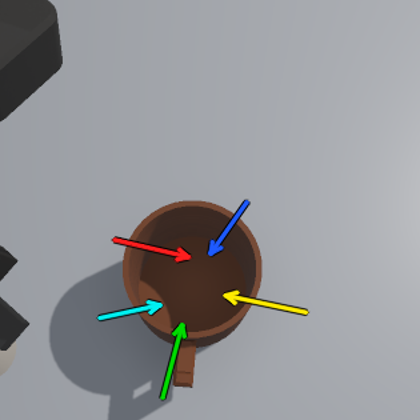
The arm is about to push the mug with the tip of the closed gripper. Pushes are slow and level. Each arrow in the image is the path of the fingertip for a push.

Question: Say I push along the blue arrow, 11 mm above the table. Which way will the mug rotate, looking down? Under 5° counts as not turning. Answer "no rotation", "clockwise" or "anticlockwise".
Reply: no rotation
